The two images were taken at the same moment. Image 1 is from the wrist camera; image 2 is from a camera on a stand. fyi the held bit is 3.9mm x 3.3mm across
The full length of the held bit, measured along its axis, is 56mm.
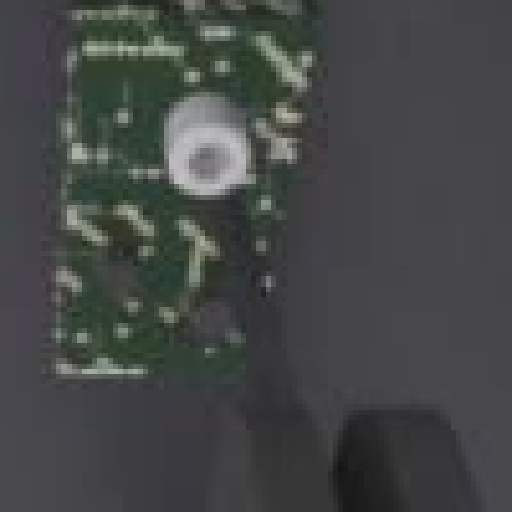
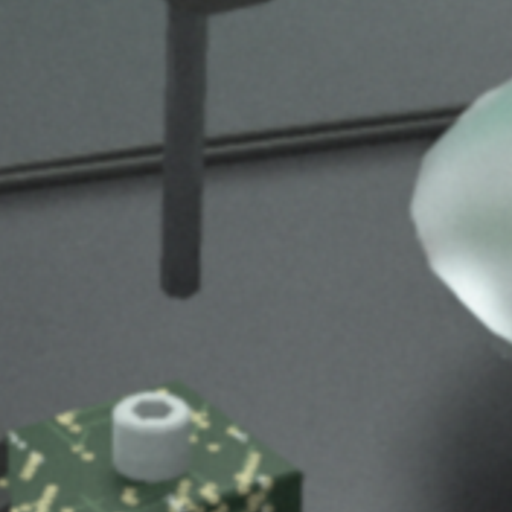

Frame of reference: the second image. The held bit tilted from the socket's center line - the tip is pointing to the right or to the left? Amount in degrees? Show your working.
Tip at [179, 291]
20 mm back along its center line: [185, 102]
If it were straight, that would be at [180, 99]
The difference has a component of 4.4 px to the right
At about 10.65 px/mm, that's 4.4 / 10.65 = 0.4 mm
Its rear end leans asin(0.4 / 20) = 1° that way, so its tip points to the left
Final answer: 1° left
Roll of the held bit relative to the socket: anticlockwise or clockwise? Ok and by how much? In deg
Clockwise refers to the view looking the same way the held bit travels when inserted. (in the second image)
Unclear from this view: probably between 32° clockwise and 0°. I'd look again from closer, or from another side.
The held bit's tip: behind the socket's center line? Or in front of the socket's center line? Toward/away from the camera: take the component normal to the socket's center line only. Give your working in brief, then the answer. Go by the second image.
The second image: tip at [179, 291], socket at [152, 409]
The first image: tip at [227, 209], socket at [209, 163]
Let g be the gap along the axis, d the offset away from the second image's camera, and s the offset to the right in the second image
s ≈ 2.6 mm
In the second image it looks 11.1 mm out along the axis: 0.88 g + 0.48 d = 11.1
In the first image it looks 4.1 mm out along the axis: 0.57 g - 0.61 d - 0.55 s = 4.1
Solving: g = 11.6 mm, d = 1.8 mm
Final answer: Behind
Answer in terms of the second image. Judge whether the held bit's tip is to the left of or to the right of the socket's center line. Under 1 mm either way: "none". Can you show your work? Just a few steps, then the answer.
Tip at [179, 291], socket at [152, 409]
Gap along the axis ≈ 11.7 mm
Pushed straight in, it lands at [179, 400]
Its miss has a component of 27.0 px to the right
Scale that way ≈ 10.31 px/mm
Offset = 27.0 / 10.31 = 2.6 mm
Final answer: Right
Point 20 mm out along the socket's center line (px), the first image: [235, 300]
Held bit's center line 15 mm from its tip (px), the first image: [256, 322]
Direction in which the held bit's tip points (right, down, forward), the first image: [-0.05, -0.73, 0.68]
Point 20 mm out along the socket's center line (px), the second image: [152, 221]
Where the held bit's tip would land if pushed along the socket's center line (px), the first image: [212, 132]
